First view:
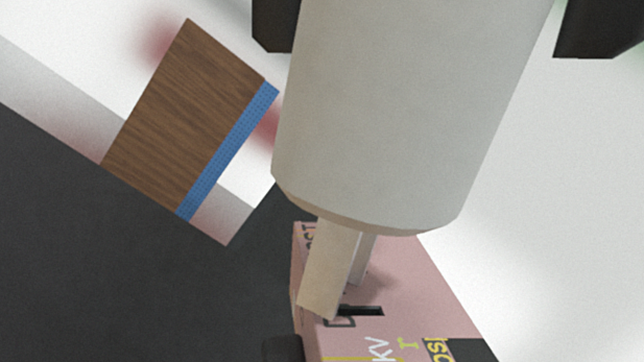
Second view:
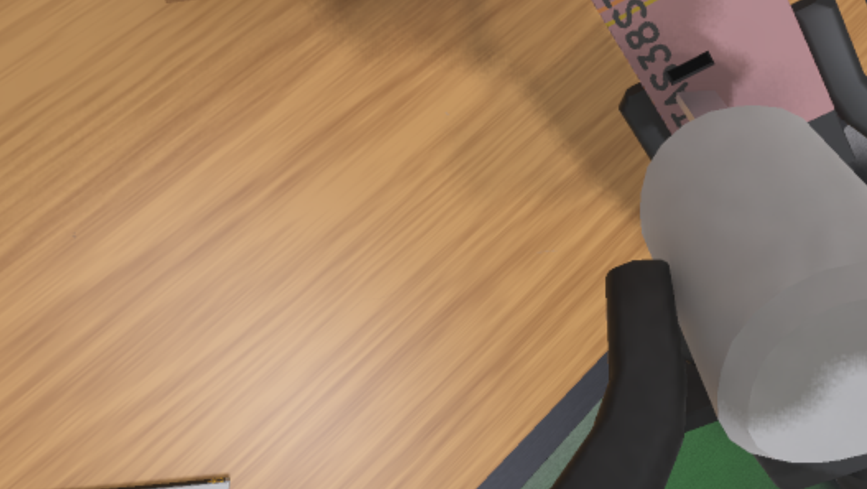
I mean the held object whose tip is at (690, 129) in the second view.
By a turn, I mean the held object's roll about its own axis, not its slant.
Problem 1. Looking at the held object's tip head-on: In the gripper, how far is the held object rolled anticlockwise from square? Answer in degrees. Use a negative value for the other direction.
3
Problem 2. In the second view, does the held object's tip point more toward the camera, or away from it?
Away
